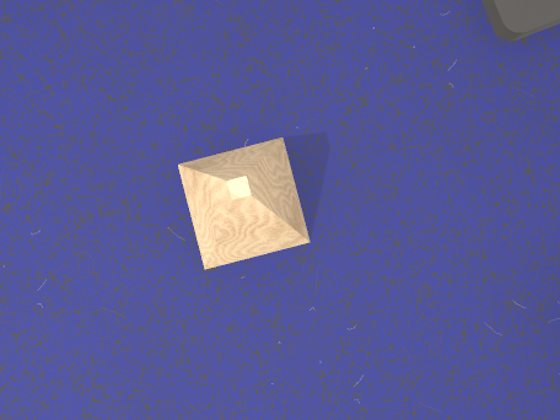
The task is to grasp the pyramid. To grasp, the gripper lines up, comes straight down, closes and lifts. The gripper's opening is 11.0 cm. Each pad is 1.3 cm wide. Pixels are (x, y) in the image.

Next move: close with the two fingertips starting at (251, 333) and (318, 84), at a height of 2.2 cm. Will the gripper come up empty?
Yes.
